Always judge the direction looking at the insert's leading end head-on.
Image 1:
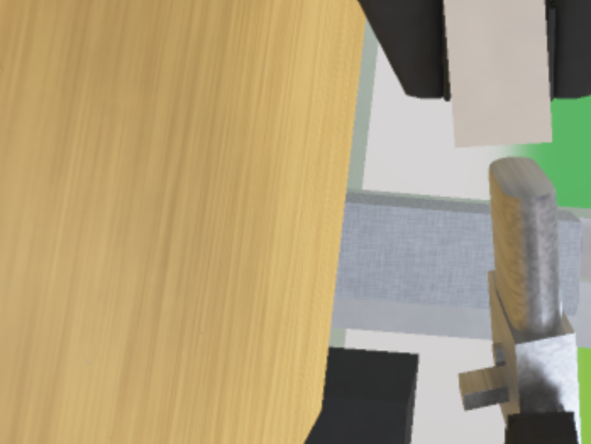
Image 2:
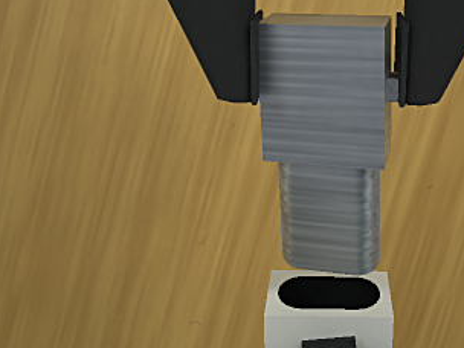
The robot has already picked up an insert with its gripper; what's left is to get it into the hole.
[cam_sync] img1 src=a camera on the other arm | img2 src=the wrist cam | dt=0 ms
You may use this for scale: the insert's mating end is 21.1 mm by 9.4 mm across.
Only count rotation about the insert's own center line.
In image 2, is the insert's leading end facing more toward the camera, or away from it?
away

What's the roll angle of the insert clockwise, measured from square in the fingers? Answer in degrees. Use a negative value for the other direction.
-12
